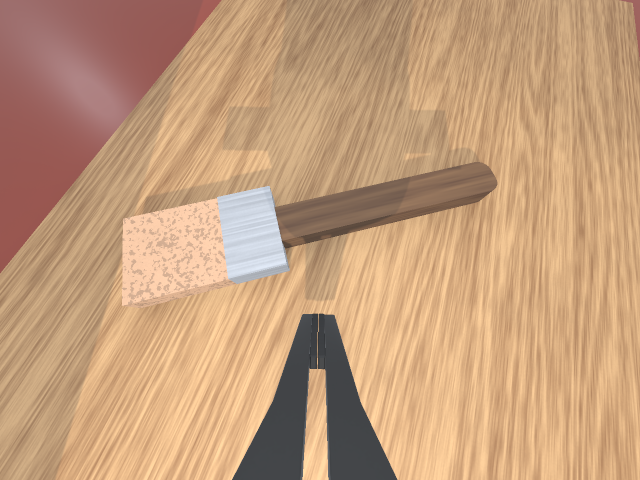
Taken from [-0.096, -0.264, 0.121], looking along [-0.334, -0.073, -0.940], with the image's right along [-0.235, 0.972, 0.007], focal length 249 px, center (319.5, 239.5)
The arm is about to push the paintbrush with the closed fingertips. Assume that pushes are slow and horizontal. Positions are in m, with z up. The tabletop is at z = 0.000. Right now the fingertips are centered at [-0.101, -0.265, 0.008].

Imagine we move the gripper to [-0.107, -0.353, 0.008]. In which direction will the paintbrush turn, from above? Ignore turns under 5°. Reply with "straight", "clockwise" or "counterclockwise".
clockwise

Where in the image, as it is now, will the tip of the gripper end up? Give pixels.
[137, 258]

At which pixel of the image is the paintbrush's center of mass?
[287, 226]

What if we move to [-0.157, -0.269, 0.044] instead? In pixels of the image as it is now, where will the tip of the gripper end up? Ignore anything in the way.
[344, 157]
